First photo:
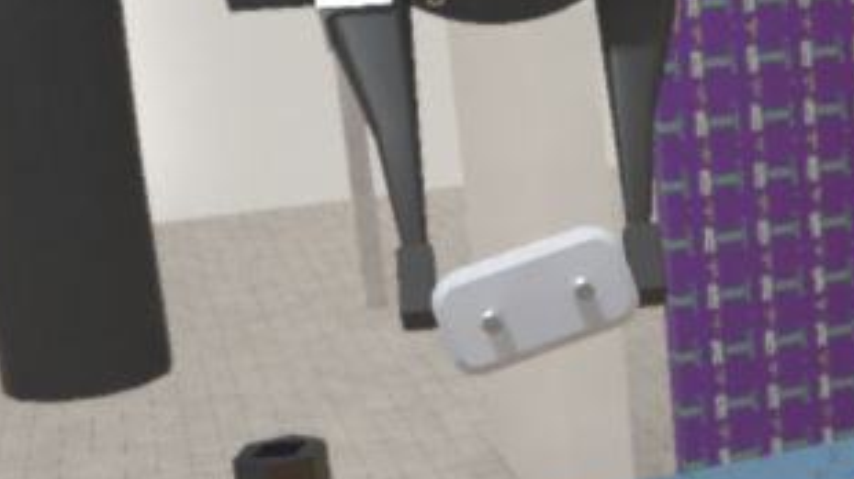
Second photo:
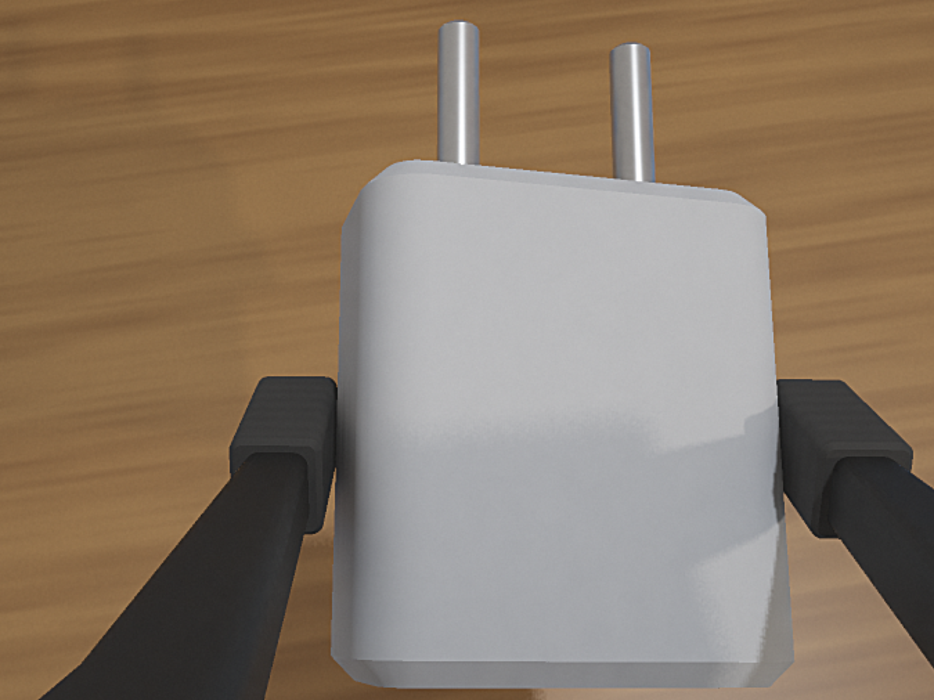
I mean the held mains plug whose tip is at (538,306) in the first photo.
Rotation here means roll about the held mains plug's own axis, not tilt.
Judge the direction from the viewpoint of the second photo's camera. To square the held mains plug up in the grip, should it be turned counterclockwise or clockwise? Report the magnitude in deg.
14° counterclockwise
